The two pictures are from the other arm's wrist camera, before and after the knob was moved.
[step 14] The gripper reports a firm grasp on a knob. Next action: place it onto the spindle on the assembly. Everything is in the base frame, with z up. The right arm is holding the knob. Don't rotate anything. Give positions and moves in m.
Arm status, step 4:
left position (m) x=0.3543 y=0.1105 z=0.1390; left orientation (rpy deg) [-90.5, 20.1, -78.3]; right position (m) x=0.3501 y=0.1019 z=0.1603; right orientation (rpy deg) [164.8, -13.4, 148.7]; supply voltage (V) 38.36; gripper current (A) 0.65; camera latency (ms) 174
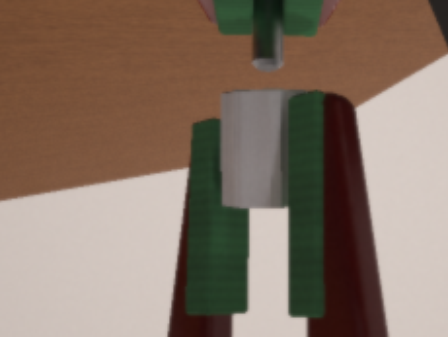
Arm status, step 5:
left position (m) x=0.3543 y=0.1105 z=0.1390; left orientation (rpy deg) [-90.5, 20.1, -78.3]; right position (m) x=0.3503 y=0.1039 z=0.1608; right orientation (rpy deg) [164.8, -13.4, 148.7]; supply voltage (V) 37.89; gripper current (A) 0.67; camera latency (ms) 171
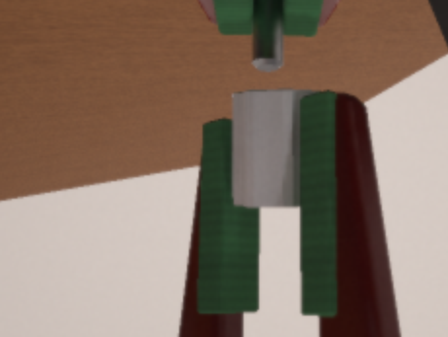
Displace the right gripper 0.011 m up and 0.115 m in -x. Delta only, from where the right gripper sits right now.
x=-0.1150 y=0.0000 z=0.0110
